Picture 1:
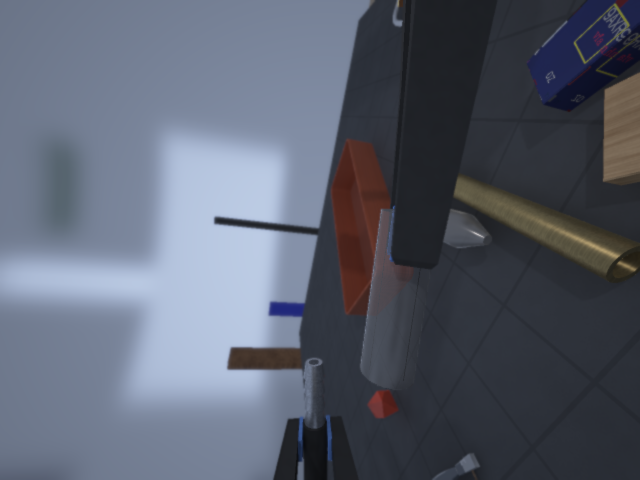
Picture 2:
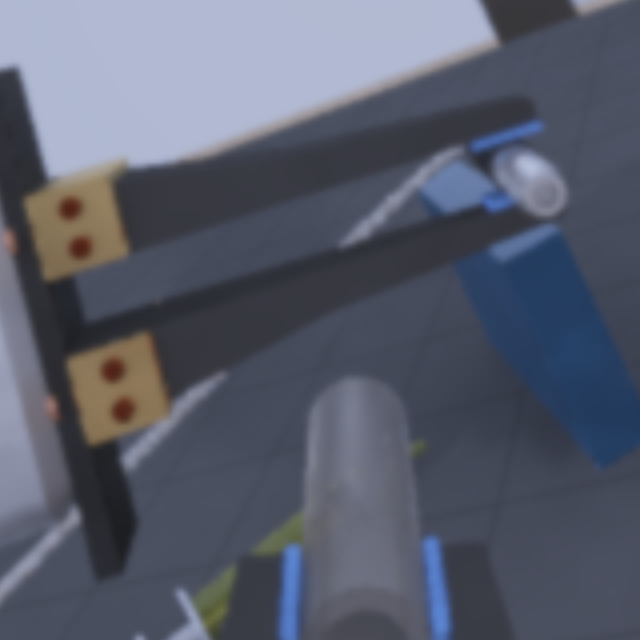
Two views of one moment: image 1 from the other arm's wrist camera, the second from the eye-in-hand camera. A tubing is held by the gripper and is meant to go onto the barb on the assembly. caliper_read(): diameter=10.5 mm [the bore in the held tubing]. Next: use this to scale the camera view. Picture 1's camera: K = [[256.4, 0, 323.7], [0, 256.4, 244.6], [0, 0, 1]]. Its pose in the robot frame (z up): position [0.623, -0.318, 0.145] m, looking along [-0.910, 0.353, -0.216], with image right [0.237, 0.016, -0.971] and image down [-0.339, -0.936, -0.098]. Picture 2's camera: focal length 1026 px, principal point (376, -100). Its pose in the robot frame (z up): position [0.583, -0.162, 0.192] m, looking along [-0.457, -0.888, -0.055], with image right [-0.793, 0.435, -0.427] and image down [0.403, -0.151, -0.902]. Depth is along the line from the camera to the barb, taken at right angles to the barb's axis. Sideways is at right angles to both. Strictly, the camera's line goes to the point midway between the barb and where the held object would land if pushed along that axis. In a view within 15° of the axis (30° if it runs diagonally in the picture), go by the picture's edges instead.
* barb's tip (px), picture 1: (314, 362)
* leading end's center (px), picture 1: (386, 373)
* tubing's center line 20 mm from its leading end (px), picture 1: (395, 309)
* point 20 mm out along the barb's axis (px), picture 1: (313, 320)
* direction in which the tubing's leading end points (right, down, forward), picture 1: [-0.11, 0.99, 0.09]
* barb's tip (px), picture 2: (545, 194)
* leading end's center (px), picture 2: (358, 423)
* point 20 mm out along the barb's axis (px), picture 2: (570, 217)
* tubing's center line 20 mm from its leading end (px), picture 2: (360, 499)
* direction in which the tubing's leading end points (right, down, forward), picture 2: [-0.04, -0.04, 1.00]
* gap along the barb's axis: 17.9 mm
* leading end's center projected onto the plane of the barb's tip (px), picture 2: (355, 383)
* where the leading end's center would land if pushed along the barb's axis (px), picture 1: (386, 430)
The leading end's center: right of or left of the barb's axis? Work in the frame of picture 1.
right
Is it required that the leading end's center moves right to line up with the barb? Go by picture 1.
no
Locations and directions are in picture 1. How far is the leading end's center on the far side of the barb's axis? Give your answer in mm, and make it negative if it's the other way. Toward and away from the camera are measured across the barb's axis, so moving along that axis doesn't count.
-40.6
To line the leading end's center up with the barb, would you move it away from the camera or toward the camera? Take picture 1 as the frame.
away
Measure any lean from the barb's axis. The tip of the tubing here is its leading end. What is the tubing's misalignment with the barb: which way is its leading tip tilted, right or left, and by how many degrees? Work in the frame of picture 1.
Left, 7 degrees
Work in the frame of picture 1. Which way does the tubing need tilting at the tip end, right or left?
Right
